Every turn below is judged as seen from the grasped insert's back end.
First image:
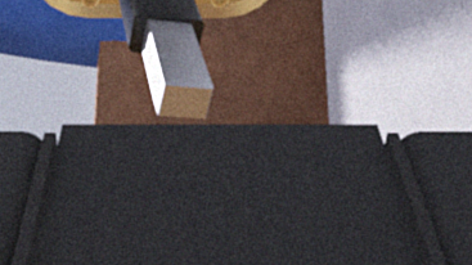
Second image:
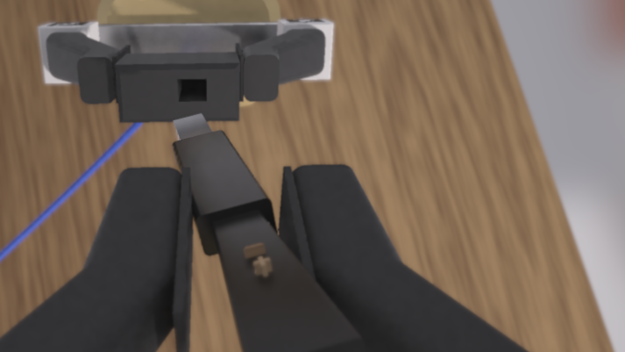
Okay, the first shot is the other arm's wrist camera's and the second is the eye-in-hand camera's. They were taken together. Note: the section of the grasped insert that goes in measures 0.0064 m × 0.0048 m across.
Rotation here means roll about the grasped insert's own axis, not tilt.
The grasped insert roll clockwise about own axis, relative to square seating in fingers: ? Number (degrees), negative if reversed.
-11

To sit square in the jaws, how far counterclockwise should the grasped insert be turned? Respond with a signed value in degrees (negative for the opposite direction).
-11
